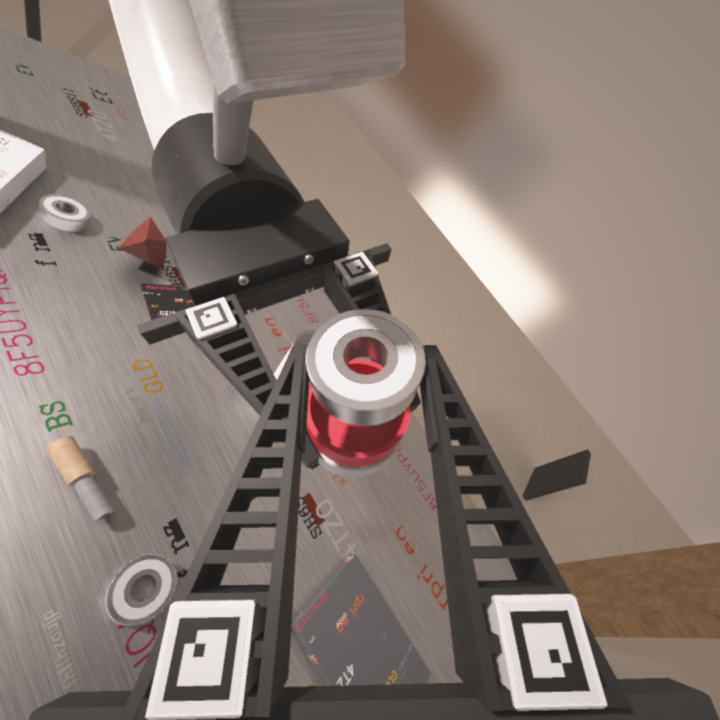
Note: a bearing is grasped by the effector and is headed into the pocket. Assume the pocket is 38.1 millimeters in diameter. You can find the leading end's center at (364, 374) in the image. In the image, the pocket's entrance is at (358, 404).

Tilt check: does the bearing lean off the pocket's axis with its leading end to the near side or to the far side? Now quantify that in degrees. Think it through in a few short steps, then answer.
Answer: If it were straight, the bearing would be seen about 29° from end-on
It's seen about 29° from end-on
Its back end leans 29 - 29 = 0°
Final answer: 0 degrees

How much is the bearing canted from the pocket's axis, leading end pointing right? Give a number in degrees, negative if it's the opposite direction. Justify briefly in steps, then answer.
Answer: Leading end at (364, 374)
10 mm back along its center line: (365, 359)
If it were straight, that would be at (367, 359)
The difference has a component of 2.3 px left
At about 3.14 px/mm, that's 2.3 / 3.14 = 0.7 mm
Its back end leans asin(0.7 / 10) = 4° that way, so its leading end points right
Final answer: 4

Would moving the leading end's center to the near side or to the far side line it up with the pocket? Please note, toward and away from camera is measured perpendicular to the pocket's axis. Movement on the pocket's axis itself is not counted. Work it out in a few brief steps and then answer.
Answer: Leading end at (364, 374), pocket at (358, 404)
Gap along the axis ≈ 20.6 mm
Pushed straight in, it lands at (358, 398)
Its miss has a component of 5.7 px to the far side
Scale that way ≈ 2.29 px/mm
Offset = 5.7 / 2.29 = 2.5 mm
Final answer: near side

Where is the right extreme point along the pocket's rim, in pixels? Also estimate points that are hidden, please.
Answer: (404, 415)

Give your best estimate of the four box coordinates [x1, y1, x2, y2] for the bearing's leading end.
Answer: [310, 330, 418, 425]

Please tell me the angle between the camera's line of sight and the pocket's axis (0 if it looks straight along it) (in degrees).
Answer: 24 degrees

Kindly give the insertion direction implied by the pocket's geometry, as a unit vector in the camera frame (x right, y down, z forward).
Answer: [-0.09, 0.50, 0.86]

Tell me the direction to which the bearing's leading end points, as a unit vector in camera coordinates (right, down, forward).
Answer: [-0.01, 0.50, 0.87]
